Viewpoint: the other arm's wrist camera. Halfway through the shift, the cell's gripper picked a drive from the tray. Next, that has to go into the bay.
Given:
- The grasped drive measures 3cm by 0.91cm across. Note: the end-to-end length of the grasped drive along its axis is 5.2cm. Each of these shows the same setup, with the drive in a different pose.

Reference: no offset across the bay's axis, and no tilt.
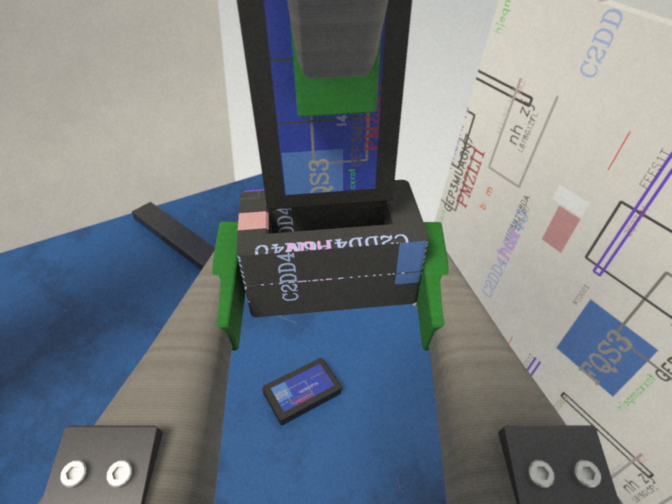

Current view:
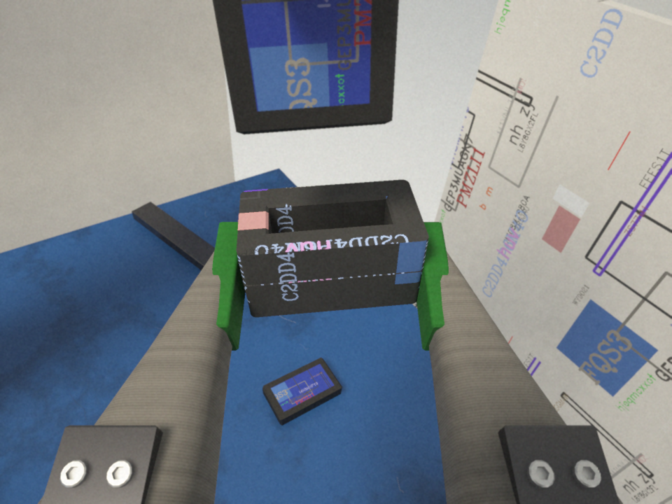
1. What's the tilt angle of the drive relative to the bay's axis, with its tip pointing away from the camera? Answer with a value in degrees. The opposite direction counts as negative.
-4
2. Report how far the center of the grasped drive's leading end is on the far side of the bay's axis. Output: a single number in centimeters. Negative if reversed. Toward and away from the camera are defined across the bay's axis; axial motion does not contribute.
-0.61
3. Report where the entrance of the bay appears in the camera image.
(329, 214)
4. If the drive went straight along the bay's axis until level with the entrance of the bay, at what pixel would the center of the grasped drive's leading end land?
(318, 230)

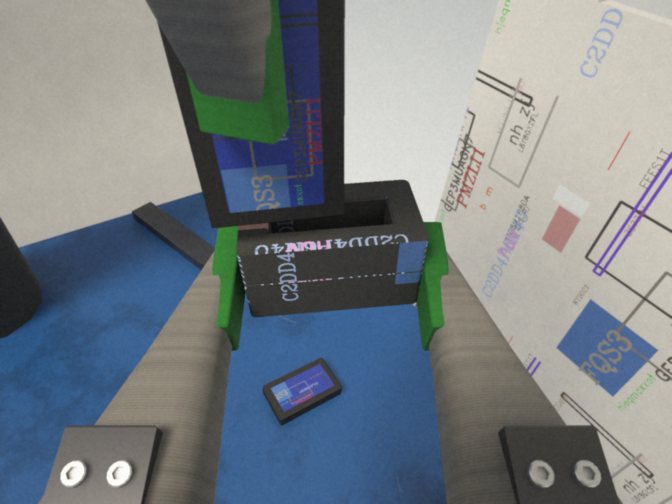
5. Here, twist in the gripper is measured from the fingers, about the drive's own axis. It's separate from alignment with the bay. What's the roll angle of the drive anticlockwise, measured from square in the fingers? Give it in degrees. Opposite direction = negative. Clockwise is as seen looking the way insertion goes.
27
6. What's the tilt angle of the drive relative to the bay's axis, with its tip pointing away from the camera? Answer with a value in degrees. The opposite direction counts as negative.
0
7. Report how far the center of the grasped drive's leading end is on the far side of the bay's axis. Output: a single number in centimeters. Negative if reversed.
-0.55
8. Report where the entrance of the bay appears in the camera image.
(329, 214)
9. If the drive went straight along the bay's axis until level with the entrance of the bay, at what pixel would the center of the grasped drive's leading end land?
(280, 232)

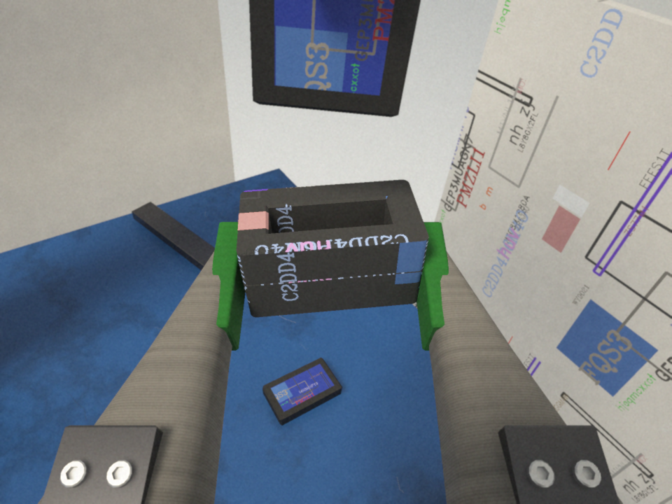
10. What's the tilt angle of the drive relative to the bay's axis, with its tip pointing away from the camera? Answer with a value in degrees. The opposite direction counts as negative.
-1
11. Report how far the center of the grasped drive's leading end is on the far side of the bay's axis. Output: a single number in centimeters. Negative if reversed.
0.21
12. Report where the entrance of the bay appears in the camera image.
(329, 214)
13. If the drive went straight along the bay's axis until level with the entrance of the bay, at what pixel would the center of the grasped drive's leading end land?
(329, 208)
